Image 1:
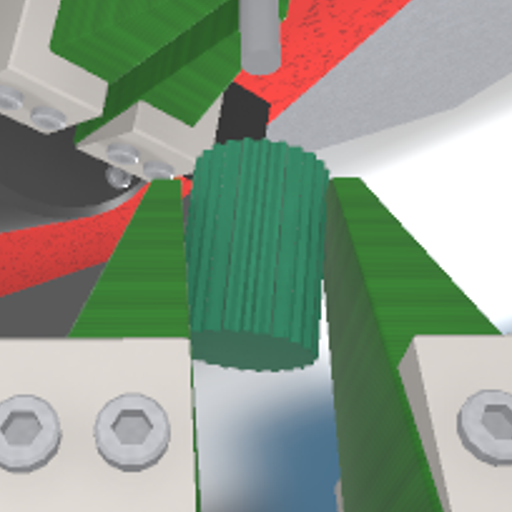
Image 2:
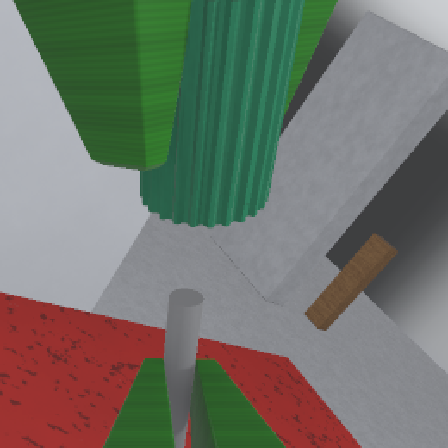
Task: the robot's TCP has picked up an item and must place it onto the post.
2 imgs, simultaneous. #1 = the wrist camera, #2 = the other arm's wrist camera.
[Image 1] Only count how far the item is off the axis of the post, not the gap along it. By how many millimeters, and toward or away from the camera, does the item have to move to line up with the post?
1 mm toward the camera.
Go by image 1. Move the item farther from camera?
No
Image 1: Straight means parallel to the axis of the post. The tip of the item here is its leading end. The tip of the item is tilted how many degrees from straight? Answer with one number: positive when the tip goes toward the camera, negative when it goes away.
+3°
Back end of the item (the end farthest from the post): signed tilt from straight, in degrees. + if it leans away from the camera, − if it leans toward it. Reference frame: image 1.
3°
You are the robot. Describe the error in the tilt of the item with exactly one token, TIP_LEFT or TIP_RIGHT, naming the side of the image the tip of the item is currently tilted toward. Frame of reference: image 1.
TIP_RIGHT
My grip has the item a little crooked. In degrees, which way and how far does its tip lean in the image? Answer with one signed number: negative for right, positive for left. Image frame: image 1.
-7°
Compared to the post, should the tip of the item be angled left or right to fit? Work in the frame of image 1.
Left.
